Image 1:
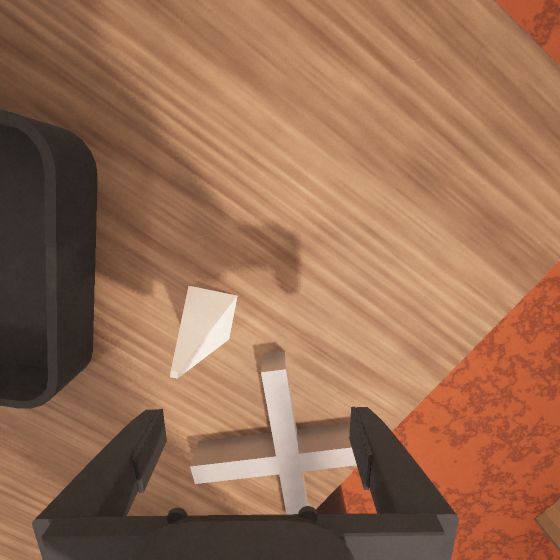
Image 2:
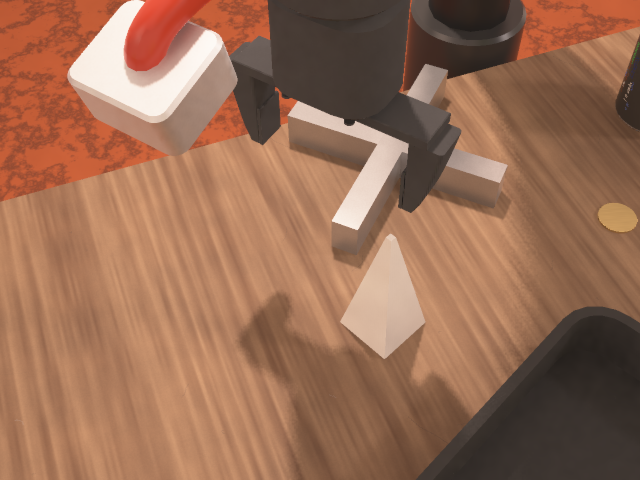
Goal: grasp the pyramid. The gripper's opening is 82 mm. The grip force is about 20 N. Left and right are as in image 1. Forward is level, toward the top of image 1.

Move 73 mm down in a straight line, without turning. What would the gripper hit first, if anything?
The pyramid
